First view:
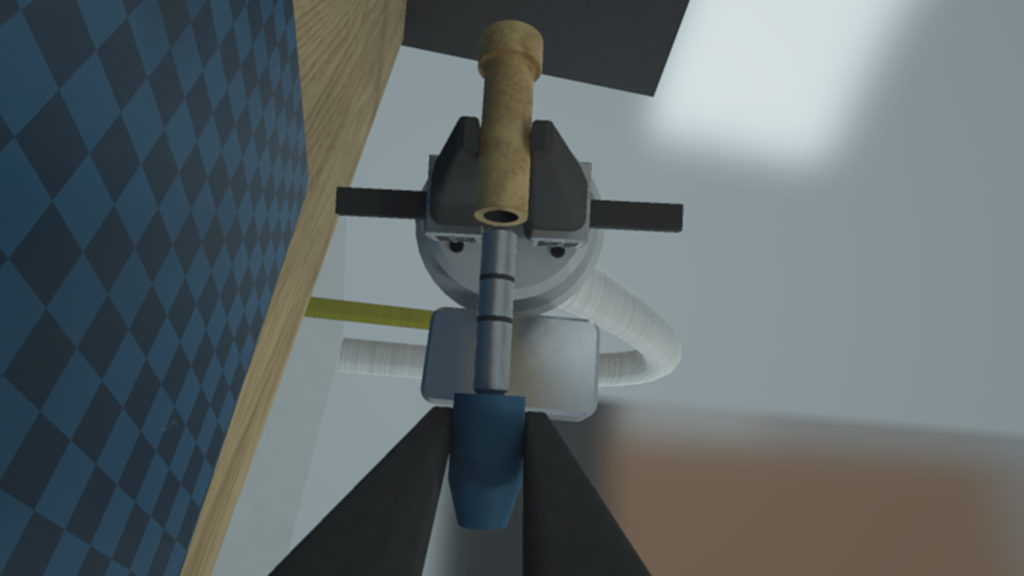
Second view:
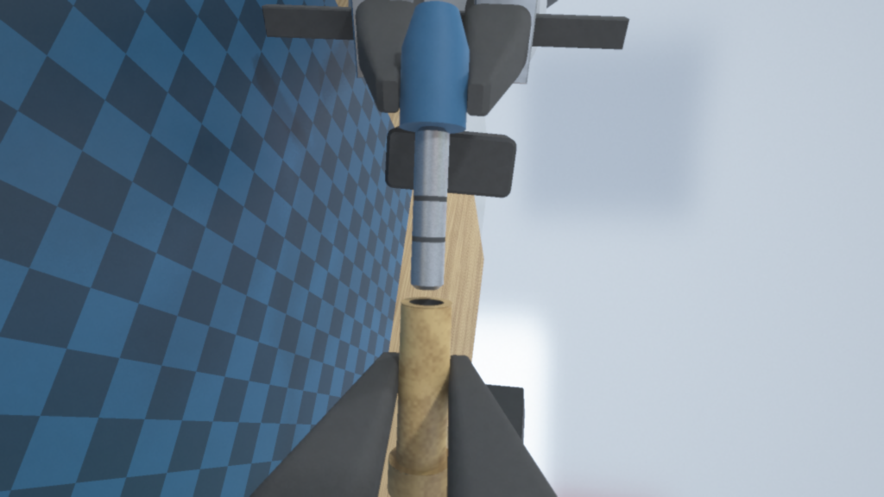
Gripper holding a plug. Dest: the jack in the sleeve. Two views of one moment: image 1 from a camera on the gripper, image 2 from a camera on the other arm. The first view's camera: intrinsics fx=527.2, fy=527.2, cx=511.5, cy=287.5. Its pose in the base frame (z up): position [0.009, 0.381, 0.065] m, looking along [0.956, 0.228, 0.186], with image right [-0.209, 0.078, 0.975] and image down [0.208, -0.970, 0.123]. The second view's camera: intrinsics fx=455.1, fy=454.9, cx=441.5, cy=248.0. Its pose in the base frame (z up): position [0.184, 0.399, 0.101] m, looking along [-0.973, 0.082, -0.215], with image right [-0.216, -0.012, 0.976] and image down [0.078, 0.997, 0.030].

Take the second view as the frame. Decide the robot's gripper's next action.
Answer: It's lined up and straight, so slide it straight in.
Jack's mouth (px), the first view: (500, 216)
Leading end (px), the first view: (499, 230)
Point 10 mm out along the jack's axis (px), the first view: (497, 268)
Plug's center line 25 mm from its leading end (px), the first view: (491, 366)
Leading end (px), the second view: (426, 288)
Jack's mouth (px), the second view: (426, 302)
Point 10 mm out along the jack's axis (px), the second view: (428, 250)
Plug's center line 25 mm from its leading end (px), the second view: (431, 155)
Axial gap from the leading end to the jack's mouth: 3 mm
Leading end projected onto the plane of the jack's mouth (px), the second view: (426, 302)
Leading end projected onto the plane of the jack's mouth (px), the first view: (500, 216)
